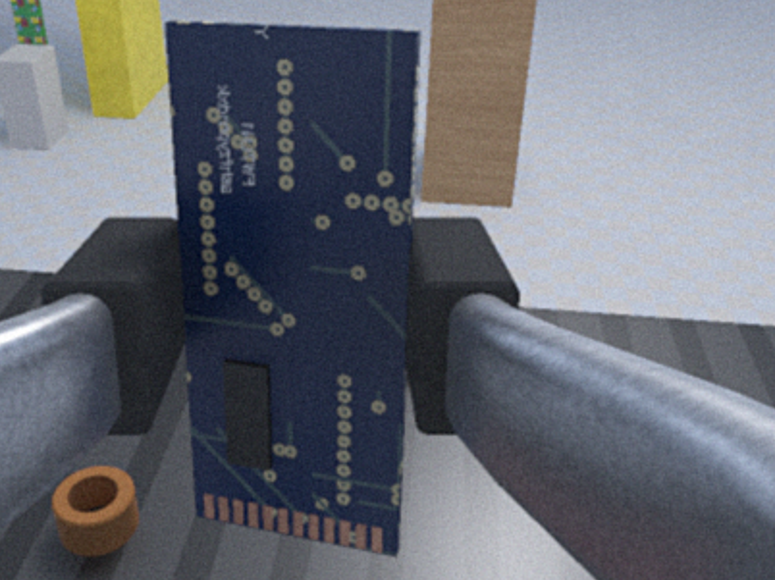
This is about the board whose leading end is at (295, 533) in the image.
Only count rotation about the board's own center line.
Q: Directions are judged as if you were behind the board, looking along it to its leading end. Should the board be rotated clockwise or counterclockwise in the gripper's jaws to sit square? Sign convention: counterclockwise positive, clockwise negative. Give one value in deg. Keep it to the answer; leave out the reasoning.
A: +16

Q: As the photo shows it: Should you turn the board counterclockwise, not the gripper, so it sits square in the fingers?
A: yes
